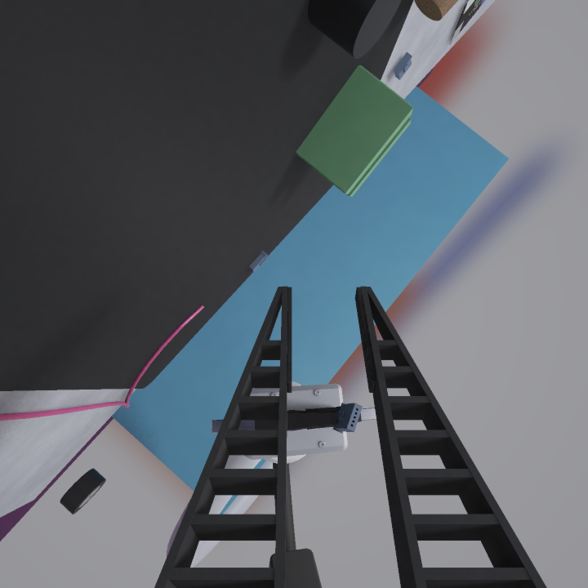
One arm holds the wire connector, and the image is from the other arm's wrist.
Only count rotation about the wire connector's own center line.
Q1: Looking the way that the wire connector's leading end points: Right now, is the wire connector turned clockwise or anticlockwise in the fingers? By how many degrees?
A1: 27° anticlockwise
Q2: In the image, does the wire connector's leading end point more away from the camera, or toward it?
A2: Toward
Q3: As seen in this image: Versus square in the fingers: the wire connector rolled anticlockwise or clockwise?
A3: Clockwise
